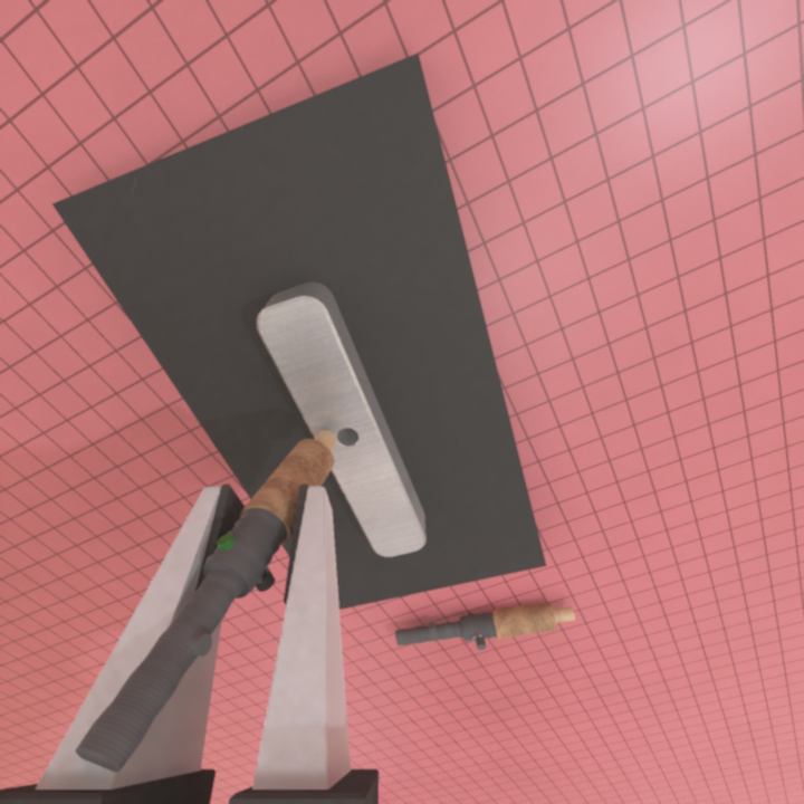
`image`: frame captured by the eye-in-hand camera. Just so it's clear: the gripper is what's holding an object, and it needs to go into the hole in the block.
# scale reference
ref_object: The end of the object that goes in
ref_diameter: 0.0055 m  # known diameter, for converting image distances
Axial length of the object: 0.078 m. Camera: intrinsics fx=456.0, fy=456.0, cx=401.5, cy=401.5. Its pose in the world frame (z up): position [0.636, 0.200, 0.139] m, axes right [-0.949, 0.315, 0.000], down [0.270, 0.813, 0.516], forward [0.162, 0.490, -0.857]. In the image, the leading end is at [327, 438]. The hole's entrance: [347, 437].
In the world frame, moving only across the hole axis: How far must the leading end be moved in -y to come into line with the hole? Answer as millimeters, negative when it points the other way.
-3.6
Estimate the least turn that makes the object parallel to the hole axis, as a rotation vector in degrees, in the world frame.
[-5, -14, 0]
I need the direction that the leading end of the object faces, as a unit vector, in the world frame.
[-0.25, 0.09, -0.96]
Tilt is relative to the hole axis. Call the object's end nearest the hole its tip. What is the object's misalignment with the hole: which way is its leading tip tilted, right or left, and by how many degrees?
Right, 15 degrees
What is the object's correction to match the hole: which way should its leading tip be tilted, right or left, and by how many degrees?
Left, 15 degrees
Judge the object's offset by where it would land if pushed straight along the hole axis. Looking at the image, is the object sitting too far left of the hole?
Yes
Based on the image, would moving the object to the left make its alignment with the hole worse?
Yes
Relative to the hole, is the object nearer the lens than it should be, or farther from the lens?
Nearer
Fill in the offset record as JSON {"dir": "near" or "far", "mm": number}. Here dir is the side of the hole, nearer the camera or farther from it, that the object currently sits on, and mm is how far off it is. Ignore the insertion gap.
{"dir": "near", "mm": 0.8}
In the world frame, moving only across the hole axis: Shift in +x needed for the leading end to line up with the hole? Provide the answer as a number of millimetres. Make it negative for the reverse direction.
-4.2
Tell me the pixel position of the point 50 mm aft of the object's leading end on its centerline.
[219, 589]
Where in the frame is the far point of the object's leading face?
[326, 445]
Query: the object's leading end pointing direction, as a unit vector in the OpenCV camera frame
[0.26, -0.49, 0.83]
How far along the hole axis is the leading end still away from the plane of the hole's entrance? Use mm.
3.2 mm
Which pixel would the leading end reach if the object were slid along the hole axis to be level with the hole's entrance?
[329, 431]
